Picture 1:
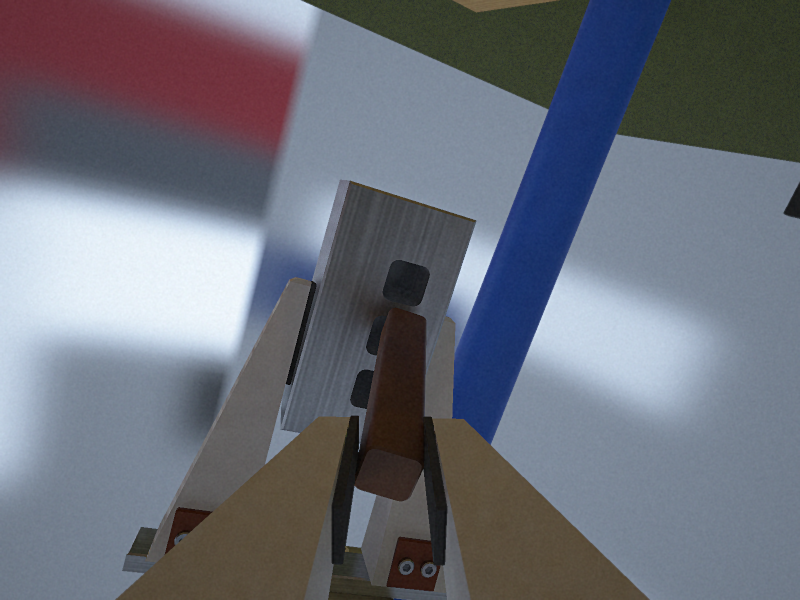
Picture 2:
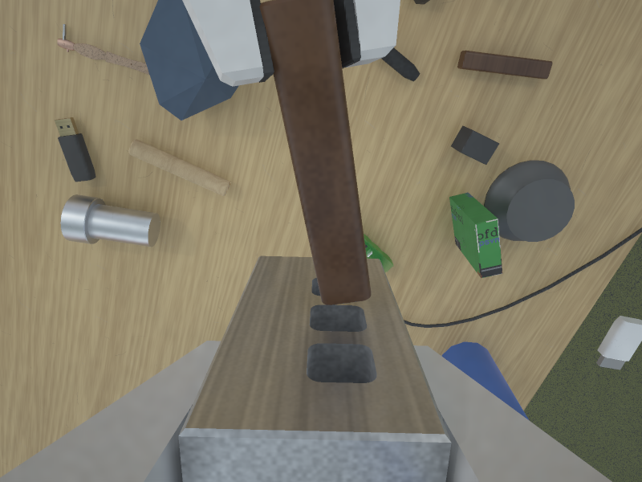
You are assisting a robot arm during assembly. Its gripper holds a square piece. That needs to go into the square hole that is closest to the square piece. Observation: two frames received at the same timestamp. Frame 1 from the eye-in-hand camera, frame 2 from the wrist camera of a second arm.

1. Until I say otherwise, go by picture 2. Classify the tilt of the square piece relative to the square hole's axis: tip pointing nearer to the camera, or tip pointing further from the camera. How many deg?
further, 15.4°
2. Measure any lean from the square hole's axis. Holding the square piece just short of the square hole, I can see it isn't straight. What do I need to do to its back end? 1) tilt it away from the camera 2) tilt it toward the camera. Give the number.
1
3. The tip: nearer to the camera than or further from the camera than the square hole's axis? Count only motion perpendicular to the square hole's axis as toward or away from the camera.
further
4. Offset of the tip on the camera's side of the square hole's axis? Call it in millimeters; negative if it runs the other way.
-5.4
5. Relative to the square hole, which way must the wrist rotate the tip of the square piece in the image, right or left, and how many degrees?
Left, 9.8 degrees
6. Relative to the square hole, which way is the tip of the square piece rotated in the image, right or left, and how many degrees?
Right, 9.8 degrees
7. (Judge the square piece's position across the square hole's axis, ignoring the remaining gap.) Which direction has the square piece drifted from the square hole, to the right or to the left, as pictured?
It has drifted to the right.
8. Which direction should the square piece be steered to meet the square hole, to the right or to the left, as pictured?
It should be steered to the left.
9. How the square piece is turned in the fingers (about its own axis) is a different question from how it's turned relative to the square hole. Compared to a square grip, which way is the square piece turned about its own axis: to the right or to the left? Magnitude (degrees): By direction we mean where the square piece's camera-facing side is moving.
left, 17.1°
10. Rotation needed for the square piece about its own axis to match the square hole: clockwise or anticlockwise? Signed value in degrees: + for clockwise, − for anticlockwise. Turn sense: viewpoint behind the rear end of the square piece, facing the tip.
-0.4
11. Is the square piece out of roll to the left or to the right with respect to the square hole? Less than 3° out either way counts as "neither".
neither
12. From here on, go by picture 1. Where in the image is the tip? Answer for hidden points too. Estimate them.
(403, 327)
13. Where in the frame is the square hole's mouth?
(389, 338)
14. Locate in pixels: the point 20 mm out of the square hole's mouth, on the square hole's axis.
(402, 360)
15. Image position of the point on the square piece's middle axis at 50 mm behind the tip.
(392, 437)
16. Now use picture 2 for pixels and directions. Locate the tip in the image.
(345, 288)
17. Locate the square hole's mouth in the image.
(337, 317)
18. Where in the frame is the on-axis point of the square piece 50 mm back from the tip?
(308, 67)
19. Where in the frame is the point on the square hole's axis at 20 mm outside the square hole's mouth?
(341, 234)
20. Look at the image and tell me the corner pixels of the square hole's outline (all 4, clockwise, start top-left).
(310, 304), (362, 305), (368, 332), (309, 330)
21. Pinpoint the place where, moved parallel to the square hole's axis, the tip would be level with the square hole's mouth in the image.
(344, 307)
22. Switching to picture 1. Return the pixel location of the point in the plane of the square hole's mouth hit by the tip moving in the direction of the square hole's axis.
(400, 323)
